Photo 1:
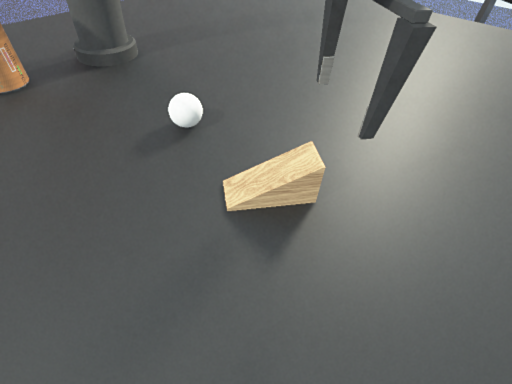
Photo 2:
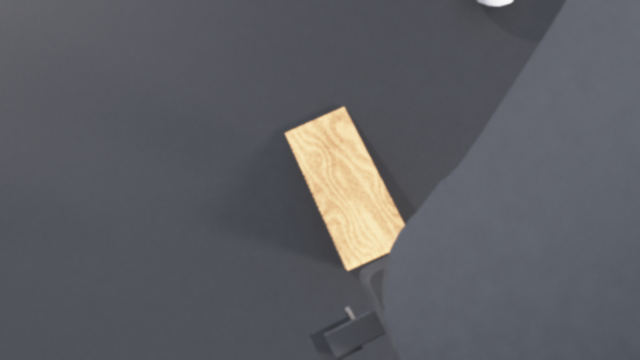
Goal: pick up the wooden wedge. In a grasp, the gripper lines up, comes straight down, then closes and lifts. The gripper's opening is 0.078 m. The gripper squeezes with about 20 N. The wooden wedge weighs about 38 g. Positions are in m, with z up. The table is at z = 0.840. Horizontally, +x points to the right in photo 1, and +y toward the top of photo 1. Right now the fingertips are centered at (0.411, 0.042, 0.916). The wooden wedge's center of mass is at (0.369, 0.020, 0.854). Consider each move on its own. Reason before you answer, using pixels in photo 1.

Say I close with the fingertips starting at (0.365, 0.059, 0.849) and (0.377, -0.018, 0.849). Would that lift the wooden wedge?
Open fingertips: (275, 156) and (294, 216)
Their height above the table: 0.009 m
Way in: clear.
The fingers overlap it by 0.022 m from their tips.
Width at the pads: 0.034 m
Once gripped, the pads press on it head-on.
Weight: about 38 g
Center of mass: (282, 180), 0.002 m horizontally from the middle of where it's gripped
The pads can hold that.
Answer: Yes.

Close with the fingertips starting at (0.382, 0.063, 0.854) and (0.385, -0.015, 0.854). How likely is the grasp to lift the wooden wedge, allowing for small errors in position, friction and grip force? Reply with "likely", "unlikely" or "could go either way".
Open fingertips: (292, 151) and (305, 210)
Their height above the table: 0.014 m
Way in: clear.
The fingers overlap it by 0.026 m from their tips.
Width at the pads: 0.036 m
Once gripped, the pads press on it about 5° from head-on.
Weight: about 38 g
Center of mass: (282, 180), 0.015 m horizontally from the middle of where it's gripped
The pads can hold that.
Answer: likely

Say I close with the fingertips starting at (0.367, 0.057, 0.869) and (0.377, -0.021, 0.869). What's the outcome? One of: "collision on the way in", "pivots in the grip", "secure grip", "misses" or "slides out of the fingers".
Open fingertips: (280, 141) and (298, 202)
Their height above the table: 0.029 m
Way in: clear.
The fingers overlap it by 0.003 m from their tips.
Width at the pads: 0.034 m
Once gripped, the pads press on it head-on.
Weight: about 38 g
Center of mass: (282, 180), 0.005 m horizontally from the middle of where it's gripped
The pads can hold that.
Answer: secure grip

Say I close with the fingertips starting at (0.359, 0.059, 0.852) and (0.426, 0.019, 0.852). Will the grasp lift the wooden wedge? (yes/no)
Open fingertips: (269, 154) and (344, 184)
Their height above the table: 0.012 m
Way in: clear.
The fingers overlap it by 0.030 m from their tips.
They meet a corner or a slope.
That's too steep for friction to hold.
Answer: no

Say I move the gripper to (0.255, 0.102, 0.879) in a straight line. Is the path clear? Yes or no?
Path of the gripper's tip: (341, 107) to (168, 103)
Height above the table: 0.076 m to 0.039 m
Nothing is in the way.
Answer: Yes

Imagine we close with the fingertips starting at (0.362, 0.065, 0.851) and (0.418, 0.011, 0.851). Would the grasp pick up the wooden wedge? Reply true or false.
Open fingertips: (272, 151) and (337, 191)
Their height above the table: 0.011 m
Way in: clear.
The fingers overlap it by 0.031 m from their tips.
They meet a corner or a slope.
That's too steep for friction to hold.
Answer: false
